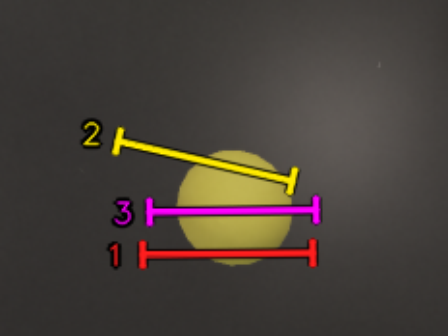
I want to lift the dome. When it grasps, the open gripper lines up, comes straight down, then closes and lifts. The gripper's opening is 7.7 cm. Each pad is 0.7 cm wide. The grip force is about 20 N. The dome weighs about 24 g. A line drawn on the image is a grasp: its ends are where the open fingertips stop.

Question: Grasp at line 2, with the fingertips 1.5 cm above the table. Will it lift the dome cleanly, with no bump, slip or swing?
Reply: No.
